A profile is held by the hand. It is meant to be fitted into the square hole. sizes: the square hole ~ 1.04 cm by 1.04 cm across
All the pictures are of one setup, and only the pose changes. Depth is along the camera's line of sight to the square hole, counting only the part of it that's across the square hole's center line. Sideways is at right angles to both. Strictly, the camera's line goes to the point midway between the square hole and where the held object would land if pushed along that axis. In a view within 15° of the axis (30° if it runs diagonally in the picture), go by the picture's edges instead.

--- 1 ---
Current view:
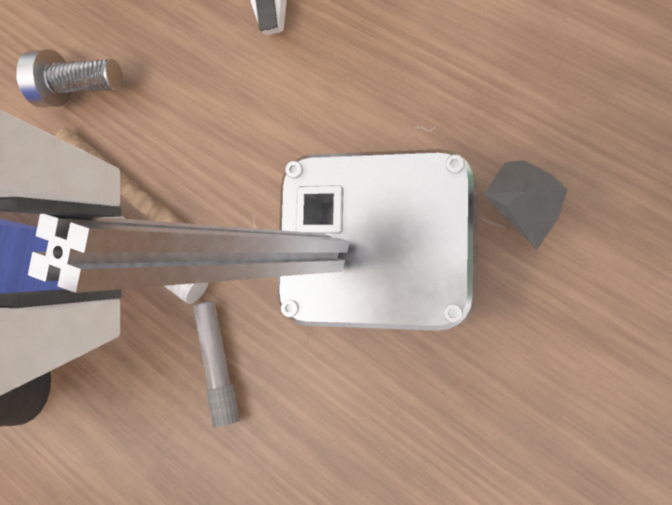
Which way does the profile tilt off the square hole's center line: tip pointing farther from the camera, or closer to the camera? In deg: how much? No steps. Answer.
closer, 4°
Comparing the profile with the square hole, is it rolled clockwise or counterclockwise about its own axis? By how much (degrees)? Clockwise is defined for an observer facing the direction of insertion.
clockwise, 15°
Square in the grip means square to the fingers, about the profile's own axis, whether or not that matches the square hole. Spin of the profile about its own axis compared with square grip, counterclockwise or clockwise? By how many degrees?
clockwise, 15°
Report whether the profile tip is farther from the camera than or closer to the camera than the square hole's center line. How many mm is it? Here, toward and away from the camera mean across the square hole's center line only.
closer, 10.3 mm
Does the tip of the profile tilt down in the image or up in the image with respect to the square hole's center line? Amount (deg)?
up, 6°
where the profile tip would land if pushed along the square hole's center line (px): (334, 253)
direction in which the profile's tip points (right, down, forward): [0.38, 0.00, 0.93]

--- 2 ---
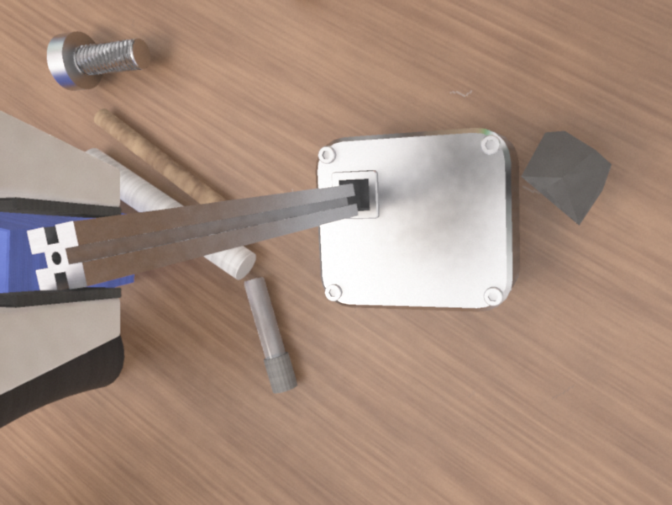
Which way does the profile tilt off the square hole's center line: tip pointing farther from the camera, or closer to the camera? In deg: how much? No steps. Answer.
closer, 3°
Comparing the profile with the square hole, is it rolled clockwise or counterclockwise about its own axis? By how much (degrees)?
counterclockwise, 8°
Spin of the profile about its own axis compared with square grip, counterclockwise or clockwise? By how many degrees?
counterclockwise, 8°
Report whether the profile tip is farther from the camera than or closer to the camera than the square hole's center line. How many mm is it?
farther, 1.4 mm
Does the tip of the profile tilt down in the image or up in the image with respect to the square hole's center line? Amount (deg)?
up, 1°
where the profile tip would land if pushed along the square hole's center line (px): (350, 201)
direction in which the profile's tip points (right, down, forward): [0.40, -0.15, 0.90]
